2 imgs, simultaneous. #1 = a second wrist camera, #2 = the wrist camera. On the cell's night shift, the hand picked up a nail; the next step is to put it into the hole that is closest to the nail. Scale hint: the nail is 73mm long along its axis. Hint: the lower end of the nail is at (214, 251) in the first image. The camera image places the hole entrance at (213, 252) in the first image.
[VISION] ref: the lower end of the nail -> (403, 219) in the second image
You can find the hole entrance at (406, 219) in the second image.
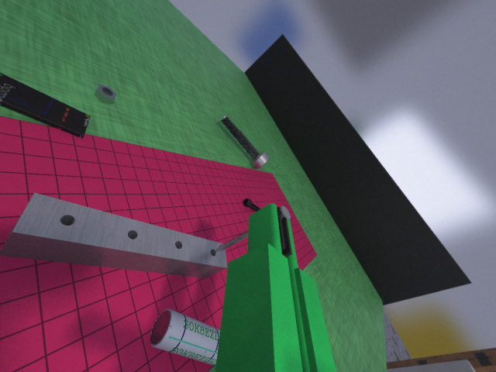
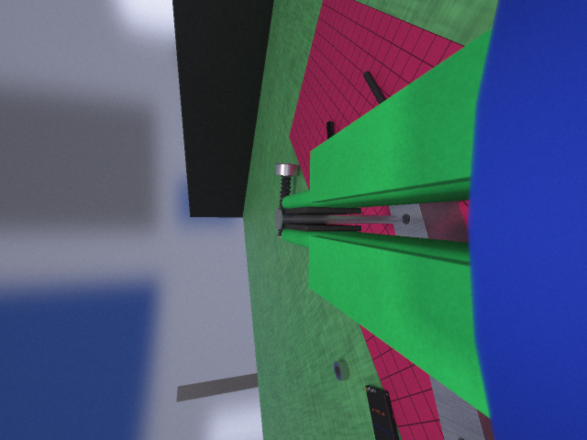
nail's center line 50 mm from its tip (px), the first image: (260, 226)
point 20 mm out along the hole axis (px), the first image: (229, 243)
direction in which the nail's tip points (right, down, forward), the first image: [-0.73, 0.52, 0.44]
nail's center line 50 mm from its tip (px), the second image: (321, 219)
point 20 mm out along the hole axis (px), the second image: (376, 218)
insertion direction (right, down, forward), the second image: [0.96, 0.01, 0.28]
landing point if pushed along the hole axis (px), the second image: (406, 219)
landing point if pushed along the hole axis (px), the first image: (212, 252)

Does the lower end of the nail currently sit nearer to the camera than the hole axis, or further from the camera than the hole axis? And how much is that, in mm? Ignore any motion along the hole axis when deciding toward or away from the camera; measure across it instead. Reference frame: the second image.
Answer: nearer, 1 mm

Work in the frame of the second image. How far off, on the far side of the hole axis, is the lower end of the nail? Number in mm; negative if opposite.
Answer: -1
